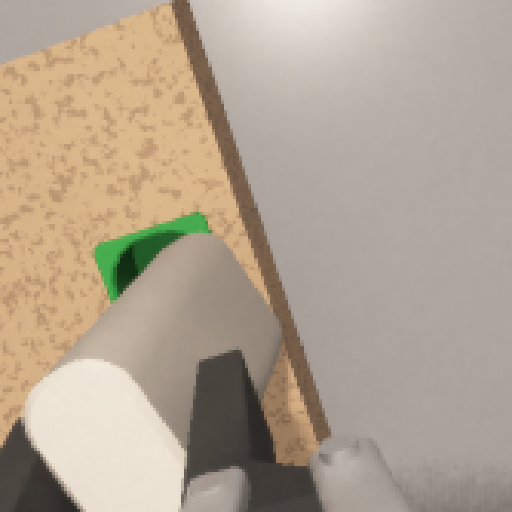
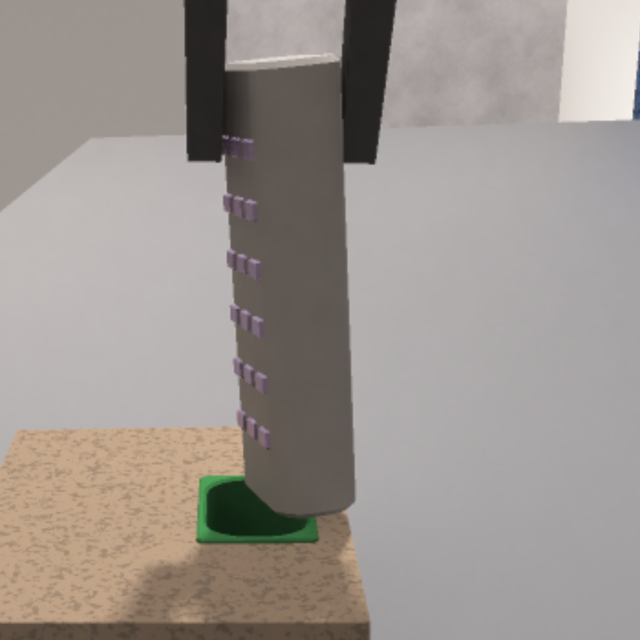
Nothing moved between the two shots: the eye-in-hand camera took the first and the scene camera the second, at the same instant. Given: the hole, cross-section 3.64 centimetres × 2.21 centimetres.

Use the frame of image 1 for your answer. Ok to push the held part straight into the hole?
No. Tilt the held part's back end 4° to the right, pivoting on its tip. Roll it 16° clockwise, as seen from its back end. Shift the held part 7 mm to the left and 6 mm away from the viewer. Then slide it straight in.

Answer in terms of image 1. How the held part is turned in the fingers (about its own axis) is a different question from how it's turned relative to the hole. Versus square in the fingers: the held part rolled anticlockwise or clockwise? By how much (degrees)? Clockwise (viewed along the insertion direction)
anticlockwise, 16°
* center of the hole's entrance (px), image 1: (177, 316)
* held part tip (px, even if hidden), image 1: (218, 305)
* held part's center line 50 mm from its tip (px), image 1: (174, 376)
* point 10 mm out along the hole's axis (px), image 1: (171, 329)
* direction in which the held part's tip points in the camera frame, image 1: [0.18, -0.36, 0.92]
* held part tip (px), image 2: (299, 495)
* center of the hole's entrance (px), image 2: (255, 504)
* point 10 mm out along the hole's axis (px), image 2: (255, 463)
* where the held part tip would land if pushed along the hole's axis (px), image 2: (299, 504)
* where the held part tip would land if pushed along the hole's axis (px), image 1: (219, 302)
